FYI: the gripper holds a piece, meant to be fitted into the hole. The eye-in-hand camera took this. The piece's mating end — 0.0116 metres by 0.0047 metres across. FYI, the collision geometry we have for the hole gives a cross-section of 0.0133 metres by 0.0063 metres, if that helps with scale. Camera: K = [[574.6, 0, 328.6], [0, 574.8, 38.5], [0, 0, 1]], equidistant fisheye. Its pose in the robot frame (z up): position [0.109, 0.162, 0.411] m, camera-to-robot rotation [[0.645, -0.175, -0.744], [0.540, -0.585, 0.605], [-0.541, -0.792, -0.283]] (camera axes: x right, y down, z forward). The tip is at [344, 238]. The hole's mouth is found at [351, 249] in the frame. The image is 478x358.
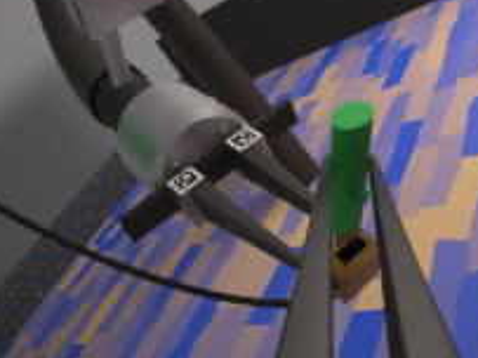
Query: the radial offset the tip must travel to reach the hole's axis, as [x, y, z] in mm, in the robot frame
[2.1, 1.2, -1.8]

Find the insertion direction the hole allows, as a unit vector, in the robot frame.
[-0.64, 0.00, -0.77]

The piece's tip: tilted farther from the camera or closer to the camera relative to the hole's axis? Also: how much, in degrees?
closer, 1°

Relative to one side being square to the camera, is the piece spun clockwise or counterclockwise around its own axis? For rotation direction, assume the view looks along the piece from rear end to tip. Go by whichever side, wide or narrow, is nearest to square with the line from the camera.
counterclockwise

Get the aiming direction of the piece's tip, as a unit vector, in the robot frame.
[-0.64, -0.02, -0.77]

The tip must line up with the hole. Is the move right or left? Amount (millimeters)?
right, 3 mm

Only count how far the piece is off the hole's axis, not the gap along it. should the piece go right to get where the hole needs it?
yes

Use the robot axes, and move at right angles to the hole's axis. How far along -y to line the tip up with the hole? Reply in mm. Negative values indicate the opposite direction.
-1

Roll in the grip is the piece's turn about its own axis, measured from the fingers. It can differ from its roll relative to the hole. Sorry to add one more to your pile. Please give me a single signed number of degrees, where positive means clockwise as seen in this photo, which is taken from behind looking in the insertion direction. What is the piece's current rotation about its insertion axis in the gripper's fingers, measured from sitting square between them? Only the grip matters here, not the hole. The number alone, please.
-31

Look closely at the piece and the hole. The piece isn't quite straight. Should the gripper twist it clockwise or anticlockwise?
anticlockwise

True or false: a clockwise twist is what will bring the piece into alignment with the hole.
False
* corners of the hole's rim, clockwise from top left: [334, 255], [357, 234], [368, 244], [345, 264]
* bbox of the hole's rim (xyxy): [334, 234, 368, 264]
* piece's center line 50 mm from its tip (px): [349, 168]
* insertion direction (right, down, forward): [0.00, 0.72, 0.69]
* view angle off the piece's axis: 27°
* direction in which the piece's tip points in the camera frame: [-0.01, 0.73, 0.68]
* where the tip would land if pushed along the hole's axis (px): [344, 248]
